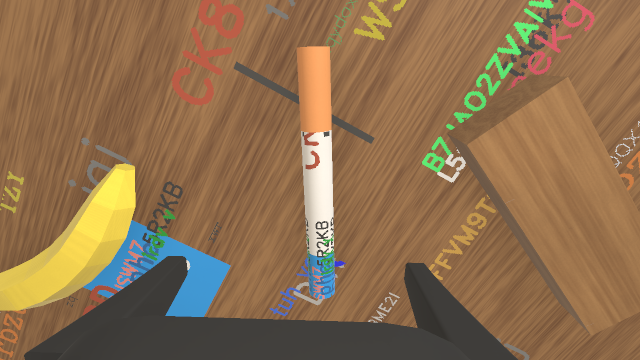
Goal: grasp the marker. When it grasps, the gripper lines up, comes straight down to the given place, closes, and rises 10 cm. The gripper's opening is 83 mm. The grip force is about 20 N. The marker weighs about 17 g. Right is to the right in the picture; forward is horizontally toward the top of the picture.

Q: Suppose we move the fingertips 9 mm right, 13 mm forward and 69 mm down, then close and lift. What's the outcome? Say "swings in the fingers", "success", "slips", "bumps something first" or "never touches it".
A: success
